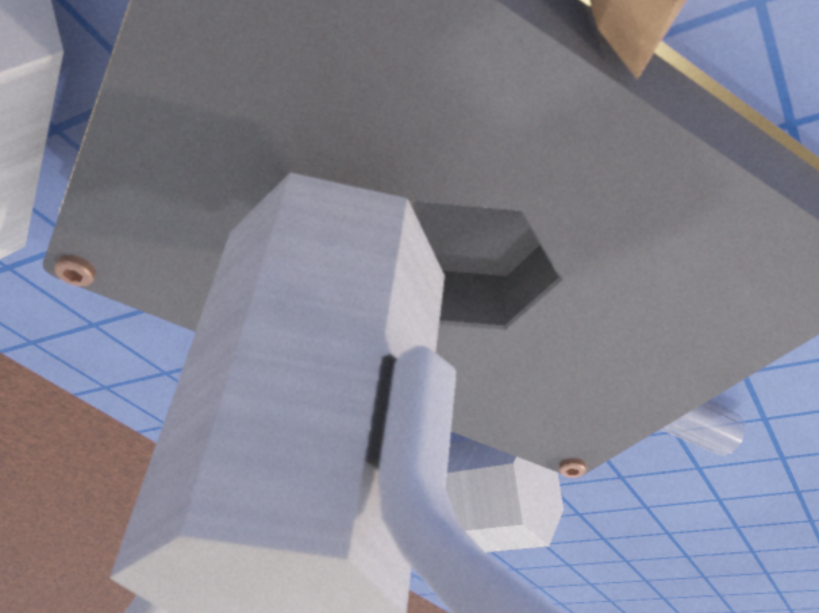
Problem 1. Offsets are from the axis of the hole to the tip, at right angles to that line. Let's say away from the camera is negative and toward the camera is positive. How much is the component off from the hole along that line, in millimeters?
+10.6 mm

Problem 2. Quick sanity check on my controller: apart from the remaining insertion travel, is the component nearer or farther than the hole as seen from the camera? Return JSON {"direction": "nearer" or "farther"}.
{"direction": "nearer"}

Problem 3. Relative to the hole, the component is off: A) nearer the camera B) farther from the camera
A

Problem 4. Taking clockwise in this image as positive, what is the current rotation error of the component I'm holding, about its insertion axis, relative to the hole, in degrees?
+10°

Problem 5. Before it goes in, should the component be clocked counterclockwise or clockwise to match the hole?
counterclockwise

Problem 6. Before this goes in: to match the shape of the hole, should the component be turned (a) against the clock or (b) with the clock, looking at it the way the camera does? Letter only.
a

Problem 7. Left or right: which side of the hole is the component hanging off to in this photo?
left

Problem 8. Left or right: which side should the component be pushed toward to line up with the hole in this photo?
right
